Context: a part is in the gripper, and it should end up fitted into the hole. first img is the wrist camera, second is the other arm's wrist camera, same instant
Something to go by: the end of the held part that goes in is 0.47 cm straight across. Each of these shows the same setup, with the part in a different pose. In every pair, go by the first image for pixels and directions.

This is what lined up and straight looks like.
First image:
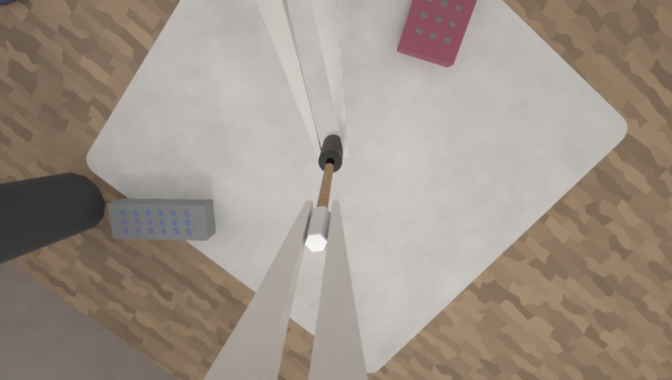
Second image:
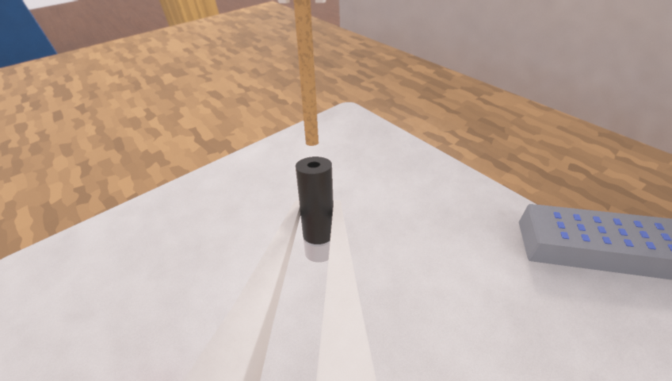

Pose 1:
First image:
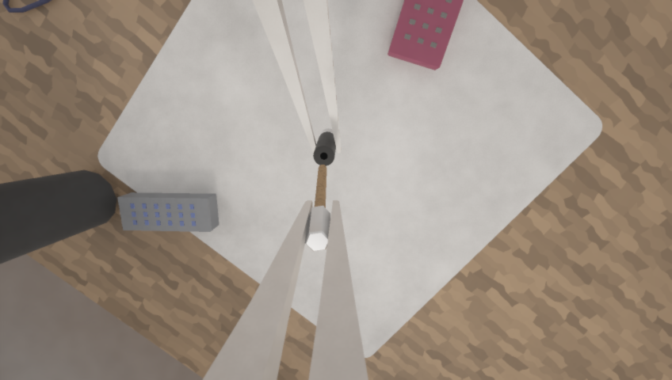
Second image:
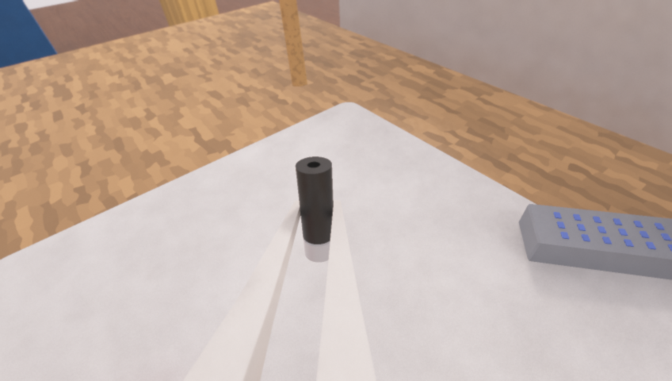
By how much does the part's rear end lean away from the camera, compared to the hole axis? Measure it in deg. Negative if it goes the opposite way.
-1.7
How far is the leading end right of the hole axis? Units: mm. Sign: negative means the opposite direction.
1
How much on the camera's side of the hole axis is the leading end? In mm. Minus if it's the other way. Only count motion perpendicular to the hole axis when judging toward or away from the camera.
3
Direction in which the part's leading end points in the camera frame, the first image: [-0.03, -0.42, 0.91]

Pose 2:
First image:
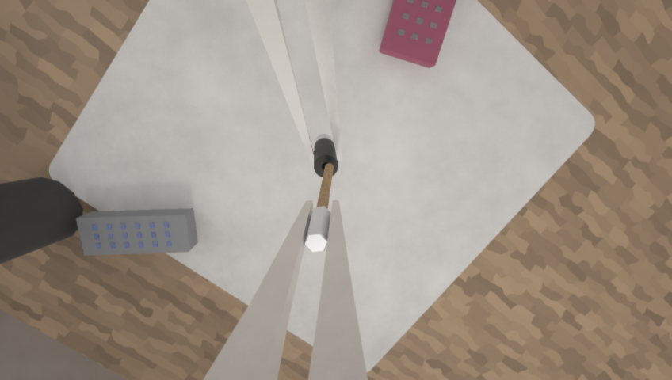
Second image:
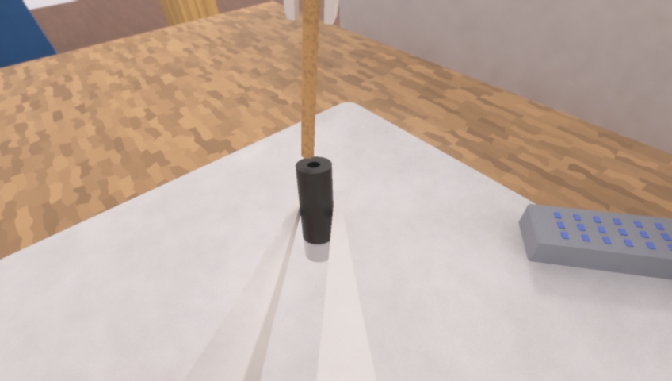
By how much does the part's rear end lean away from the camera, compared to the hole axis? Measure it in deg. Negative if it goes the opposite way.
-0.6
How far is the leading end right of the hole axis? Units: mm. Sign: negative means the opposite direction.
2
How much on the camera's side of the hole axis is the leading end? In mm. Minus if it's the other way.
1
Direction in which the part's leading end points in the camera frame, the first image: [0.03, -0.43, 0.90]

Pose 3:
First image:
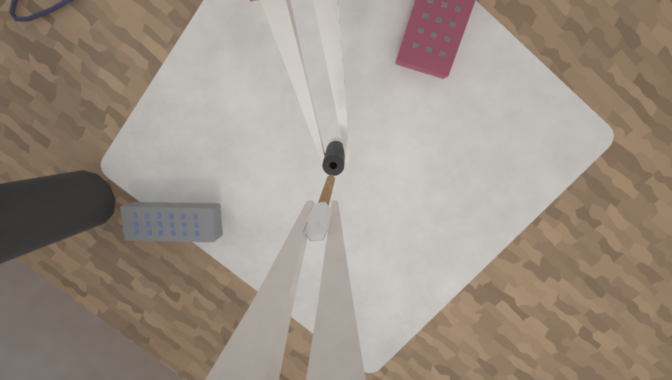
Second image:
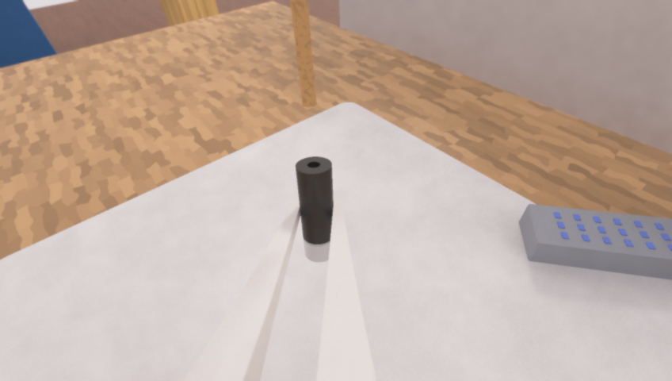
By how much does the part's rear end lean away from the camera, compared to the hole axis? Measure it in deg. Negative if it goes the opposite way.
-7.2
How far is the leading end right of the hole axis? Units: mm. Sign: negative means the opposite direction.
0
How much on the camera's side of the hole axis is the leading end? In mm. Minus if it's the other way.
0
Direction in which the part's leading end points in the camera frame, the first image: [0.05, -0.29, 0.96]

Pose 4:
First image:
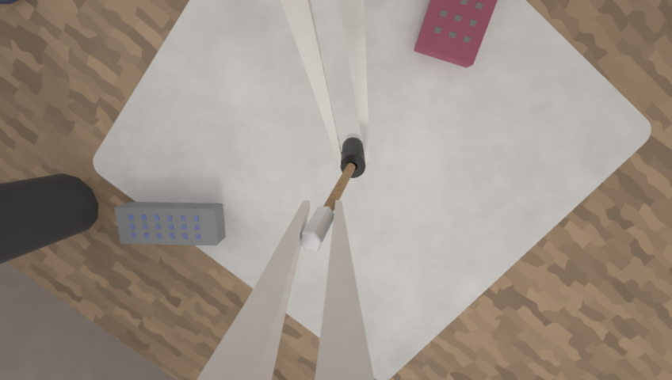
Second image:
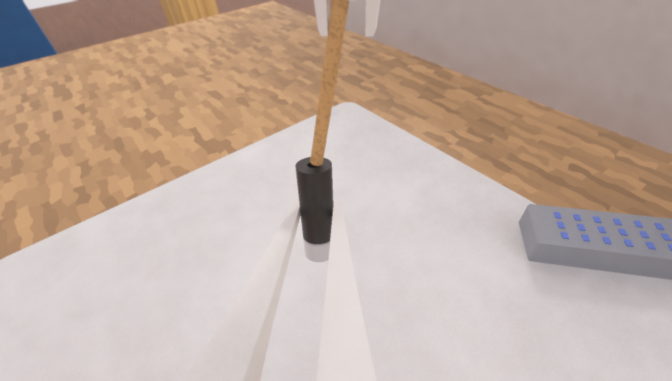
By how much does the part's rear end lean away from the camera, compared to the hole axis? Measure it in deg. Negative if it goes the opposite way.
0.4
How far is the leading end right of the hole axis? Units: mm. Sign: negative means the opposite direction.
-1
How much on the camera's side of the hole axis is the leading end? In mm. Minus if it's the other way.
0
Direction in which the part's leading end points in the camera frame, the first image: [0.22, -0.43, 0.87]
